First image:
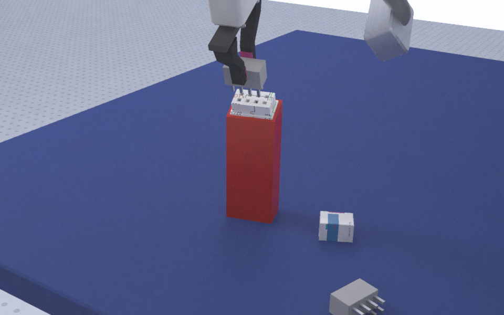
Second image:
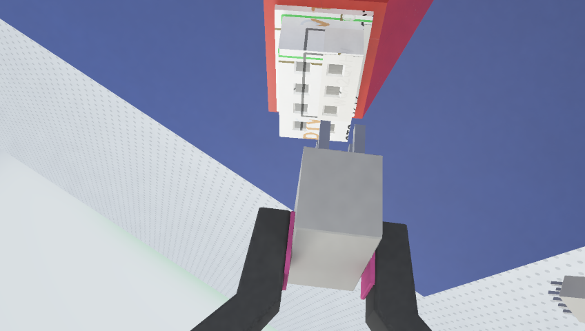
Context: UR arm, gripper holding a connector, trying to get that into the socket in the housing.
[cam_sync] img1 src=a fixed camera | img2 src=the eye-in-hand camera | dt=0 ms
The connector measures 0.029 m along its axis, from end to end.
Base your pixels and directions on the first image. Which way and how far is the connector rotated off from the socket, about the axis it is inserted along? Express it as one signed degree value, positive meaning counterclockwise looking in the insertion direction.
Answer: -3°
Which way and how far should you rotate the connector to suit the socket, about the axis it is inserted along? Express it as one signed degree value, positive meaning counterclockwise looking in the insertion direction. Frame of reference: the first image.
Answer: +3°
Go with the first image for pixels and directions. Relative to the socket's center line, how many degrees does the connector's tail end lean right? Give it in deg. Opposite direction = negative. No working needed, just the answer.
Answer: 1
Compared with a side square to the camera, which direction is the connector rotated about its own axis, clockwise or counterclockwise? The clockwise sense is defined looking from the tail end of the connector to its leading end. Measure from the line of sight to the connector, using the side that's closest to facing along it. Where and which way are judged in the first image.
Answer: Clockwise
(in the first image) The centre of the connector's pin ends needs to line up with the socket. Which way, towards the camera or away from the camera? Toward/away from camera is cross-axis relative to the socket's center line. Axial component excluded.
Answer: Away
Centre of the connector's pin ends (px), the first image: (247, 89)
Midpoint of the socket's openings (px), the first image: (253, 98)
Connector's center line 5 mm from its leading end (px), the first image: (246, 85)
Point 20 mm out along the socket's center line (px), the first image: (250, 81)
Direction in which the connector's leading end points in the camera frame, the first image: [0.09, 0.68, 0.73]
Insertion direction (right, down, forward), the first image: [0.10, 0.67, 0.73]
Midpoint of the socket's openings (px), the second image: (316, 100)
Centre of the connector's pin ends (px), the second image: (335, 153)
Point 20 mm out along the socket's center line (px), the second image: (311, 164)
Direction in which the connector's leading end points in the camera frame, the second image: [0.10, -0.84, 0.53]
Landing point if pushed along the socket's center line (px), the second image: (337, 107)
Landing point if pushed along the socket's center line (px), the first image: (248, 102)
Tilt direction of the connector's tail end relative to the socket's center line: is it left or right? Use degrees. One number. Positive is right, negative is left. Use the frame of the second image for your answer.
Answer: -1
